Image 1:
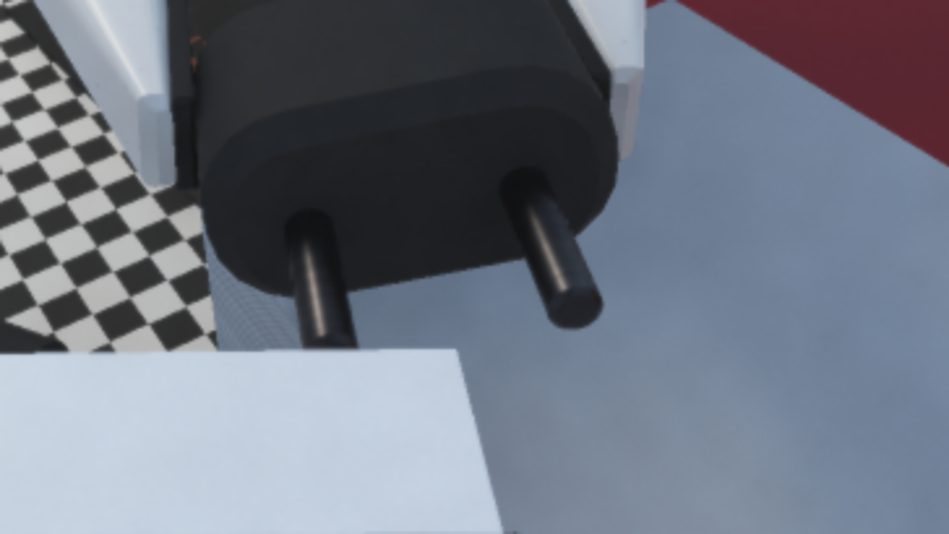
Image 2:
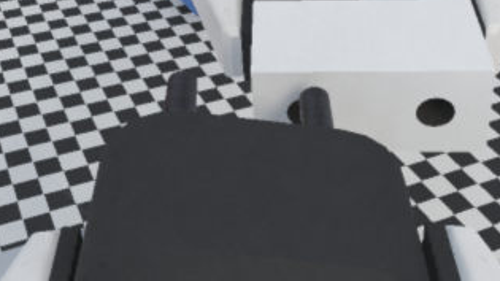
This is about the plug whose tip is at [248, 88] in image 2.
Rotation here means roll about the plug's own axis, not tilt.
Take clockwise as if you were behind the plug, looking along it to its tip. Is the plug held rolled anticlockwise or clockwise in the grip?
Clockwise

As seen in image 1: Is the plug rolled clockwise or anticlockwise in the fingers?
Anticlockwise

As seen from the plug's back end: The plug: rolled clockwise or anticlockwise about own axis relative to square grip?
Clockwise

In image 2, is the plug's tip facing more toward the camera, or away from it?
Away

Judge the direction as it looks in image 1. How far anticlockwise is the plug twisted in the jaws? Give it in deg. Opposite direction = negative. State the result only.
10
